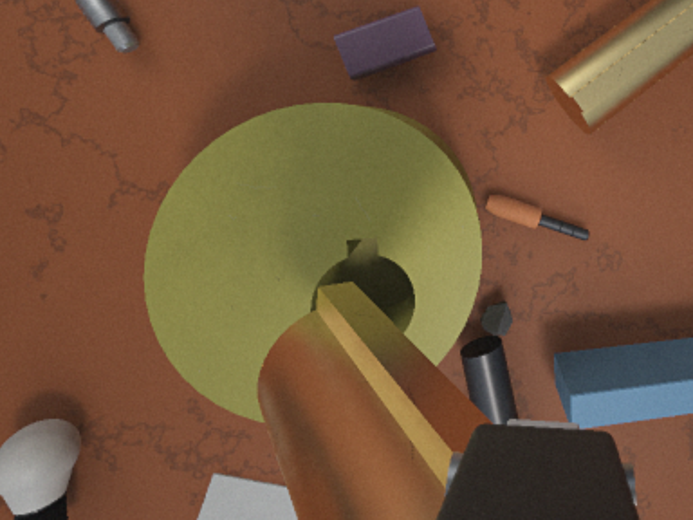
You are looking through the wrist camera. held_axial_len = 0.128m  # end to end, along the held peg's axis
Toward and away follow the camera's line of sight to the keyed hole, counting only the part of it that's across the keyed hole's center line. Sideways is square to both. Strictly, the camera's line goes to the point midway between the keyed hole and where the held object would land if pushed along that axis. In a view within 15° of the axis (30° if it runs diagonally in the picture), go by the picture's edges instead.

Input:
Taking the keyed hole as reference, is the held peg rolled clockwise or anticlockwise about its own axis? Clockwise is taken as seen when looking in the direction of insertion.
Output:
Clockwise
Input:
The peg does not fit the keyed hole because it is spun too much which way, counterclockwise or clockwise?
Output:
clockwise
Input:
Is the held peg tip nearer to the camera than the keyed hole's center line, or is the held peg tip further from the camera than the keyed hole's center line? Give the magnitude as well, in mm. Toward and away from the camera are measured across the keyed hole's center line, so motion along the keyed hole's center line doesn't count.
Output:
Further, 2 mm
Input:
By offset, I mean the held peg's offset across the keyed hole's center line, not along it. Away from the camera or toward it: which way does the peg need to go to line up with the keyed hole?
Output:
toward
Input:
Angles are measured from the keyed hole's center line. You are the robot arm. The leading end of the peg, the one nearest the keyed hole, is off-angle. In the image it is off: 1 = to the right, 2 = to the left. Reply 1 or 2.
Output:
2
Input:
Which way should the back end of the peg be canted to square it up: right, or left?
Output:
It should be canted left.
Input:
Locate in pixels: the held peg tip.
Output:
(328, 367)
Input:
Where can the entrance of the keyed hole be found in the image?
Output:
(363, 304)
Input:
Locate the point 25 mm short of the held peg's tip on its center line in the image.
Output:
(353, 408)
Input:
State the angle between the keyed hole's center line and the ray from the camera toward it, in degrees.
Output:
21°
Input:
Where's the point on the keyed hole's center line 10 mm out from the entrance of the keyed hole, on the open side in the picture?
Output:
(359, 313)
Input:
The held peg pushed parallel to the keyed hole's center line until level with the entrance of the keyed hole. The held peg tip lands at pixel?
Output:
(360, 307)
